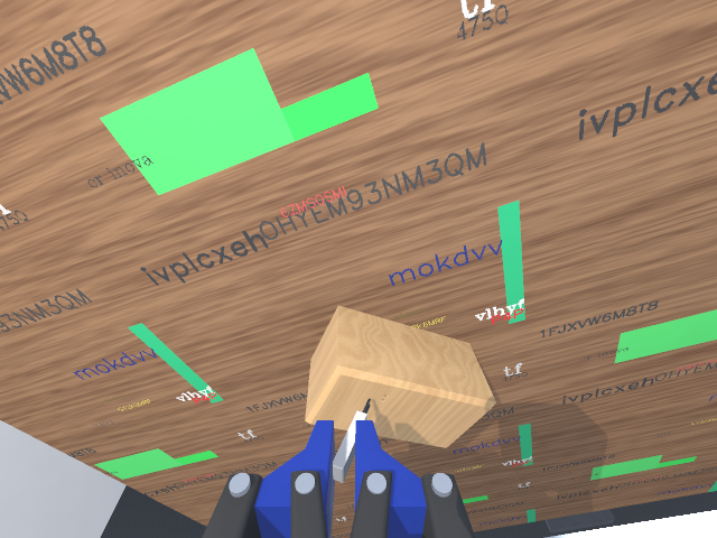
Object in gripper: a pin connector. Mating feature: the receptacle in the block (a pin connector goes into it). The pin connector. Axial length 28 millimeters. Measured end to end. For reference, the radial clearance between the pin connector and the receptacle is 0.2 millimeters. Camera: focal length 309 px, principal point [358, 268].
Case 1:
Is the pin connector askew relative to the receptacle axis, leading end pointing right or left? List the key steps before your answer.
Leading end at [369, 402]
20 mm back along its center line: [347, 450]
If it were straight, that would be at [374, 462]
The difference has a component of 24.9 px left
At about 3.29 px/mm, that's 24.9 / 3.29 = 7.6 mm
Its tail end leans asin(7.6 / 20) = 22° that way, so its leading end points right
Answer: Right
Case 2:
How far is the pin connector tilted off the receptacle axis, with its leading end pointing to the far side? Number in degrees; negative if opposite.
15
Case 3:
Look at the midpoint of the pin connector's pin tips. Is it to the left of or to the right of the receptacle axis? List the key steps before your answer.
Leading end at [369, 402], receptacle at [384, 398]
Gap along the axis ≈ 2.0 mm
Pushed straight in, it lands at [369, 397]
Its miss has a component of 15.3 px left
Scale that way ≈ 2.74 px/mm
Offset = 15.3 / 2.74 = 5.6 mm
Answer: Left
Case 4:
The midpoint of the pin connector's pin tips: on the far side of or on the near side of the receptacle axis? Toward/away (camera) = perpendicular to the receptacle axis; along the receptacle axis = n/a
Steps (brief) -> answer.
Leading end at [369, 402], receptacle at [384, 398]
Gap along the axis ≈ 2.0 mm
Pushed straight in, it lands at [369, 397]
Its miss has a component of 3.0 px to the near side
Scale that way ≈ 1.6 px/mm
Offset = 3.0 / 1.6 = 1.9 mm
Answer: Near side
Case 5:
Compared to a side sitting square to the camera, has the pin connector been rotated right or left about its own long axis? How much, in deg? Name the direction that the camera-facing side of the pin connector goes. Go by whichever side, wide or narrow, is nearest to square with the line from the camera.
Hard to tell from this view: somewhere between 44 degrees left and 6 degrees right. A closer look or another angle would help.
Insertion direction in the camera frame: [-0.05, -0.57, 0.82]
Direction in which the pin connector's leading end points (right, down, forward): [0.36, -0.35, 0.86]
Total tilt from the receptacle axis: 26 degrees
